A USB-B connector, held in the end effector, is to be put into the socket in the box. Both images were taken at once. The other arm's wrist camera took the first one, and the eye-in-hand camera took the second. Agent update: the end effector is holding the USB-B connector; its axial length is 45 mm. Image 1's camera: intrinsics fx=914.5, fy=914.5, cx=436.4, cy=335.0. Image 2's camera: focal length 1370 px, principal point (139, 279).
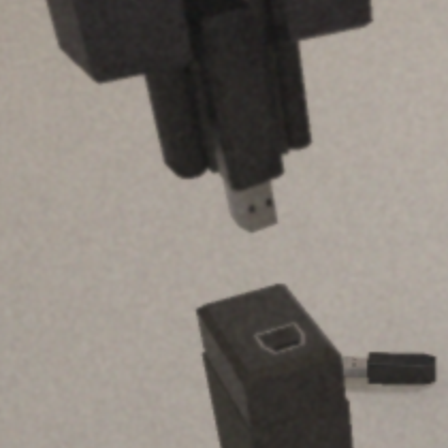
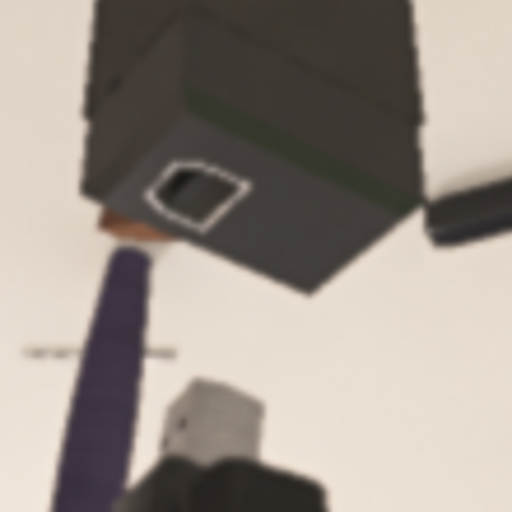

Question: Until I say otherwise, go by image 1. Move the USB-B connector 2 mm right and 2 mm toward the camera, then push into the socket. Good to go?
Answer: No. Swing the USB-B connector's rear end 2.2 deg right and 10.4 deg away from the camera, pivoting on its tip. Roll it 3.1 deg clockwise, as seen from its rear end. Then make that move, and guide it straight in.
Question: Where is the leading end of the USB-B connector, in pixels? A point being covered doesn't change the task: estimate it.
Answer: (257, 219)
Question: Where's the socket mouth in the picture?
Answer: (281, 338)
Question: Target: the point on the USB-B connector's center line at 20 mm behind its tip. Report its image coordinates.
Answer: (240, 131)
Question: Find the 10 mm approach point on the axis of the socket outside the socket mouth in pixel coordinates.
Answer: (276, 299)
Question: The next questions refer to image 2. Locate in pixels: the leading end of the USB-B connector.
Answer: (212, 406)
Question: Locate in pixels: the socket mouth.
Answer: (193, 193)
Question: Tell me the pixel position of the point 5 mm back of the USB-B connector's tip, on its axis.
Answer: (206, 445)
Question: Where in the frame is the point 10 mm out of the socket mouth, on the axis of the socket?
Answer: (191, 264)
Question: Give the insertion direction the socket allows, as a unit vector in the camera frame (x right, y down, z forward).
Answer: [0.05, -0.79, 0.61]
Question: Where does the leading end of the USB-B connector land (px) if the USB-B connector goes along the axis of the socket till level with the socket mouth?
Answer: (217, 197)
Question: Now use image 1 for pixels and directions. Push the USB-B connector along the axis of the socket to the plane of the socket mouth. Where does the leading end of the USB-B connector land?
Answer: (273, 334)
